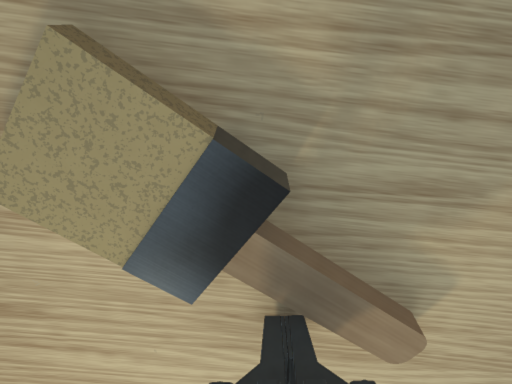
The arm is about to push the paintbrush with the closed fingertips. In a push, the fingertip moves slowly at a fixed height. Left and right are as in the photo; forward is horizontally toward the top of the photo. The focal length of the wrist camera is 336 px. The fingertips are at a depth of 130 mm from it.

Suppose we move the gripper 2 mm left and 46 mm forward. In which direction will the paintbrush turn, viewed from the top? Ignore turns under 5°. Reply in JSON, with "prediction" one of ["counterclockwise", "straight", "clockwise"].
{"prediction": "counterclockwise"}

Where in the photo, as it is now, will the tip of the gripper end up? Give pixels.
(283, 230)
